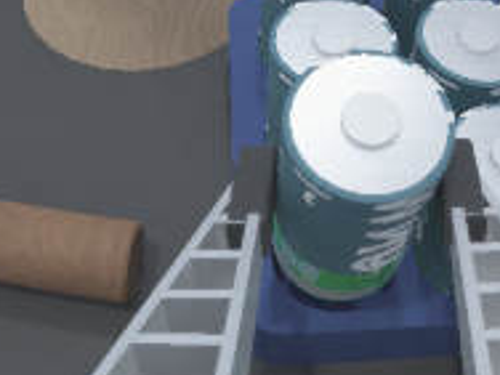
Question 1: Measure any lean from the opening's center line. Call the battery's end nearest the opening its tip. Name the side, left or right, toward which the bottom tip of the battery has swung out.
left

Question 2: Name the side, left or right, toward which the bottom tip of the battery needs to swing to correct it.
right

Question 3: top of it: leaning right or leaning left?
right

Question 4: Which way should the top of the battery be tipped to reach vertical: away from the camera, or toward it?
away

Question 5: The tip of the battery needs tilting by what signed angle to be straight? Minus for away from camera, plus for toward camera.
+10°

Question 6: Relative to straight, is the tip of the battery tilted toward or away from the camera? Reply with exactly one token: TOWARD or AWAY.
AWAY

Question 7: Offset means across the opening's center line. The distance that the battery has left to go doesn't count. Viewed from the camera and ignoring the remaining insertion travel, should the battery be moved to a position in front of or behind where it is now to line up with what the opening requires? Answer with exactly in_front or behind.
behind
